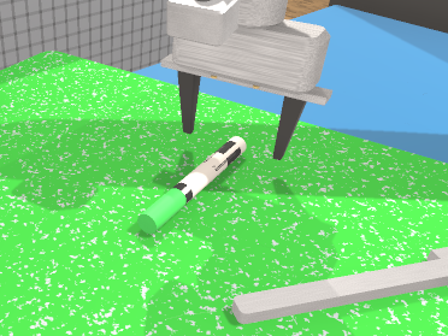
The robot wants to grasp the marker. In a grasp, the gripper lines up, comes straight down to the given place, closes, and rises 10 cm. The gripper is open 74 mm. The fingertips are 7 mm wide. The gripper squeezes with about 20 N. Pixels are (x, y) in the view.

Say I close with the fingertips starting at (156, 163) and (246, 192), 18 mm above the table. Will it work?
No
